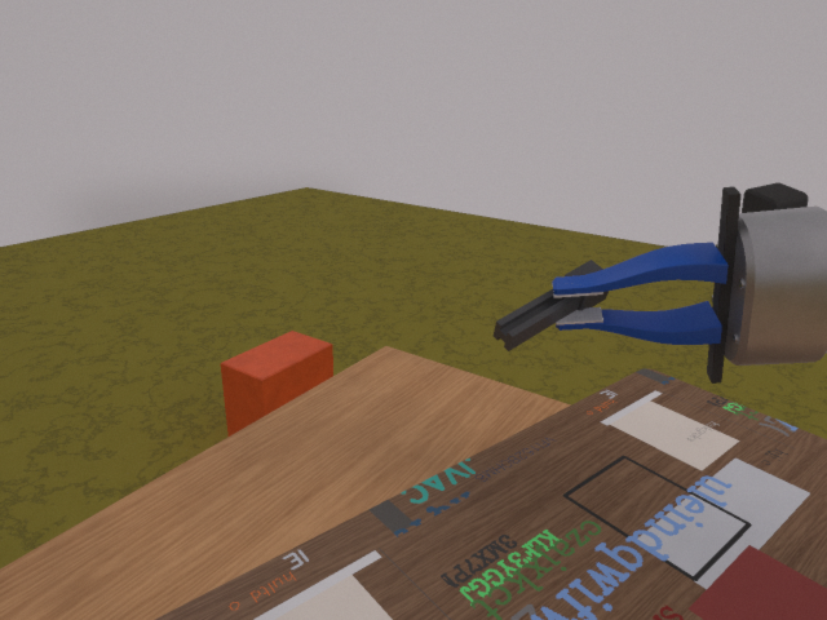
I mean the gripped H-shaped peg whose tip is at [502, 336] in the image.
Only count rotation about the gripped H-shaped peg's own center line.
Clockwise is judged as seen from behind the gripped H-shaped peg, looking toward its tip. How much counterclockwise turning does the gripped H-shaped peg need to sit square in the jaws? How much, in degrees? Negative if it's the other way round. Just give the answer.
-23
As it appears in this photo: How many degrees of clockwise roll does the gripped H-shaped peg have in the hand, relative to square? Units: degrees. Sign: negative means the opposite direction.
23
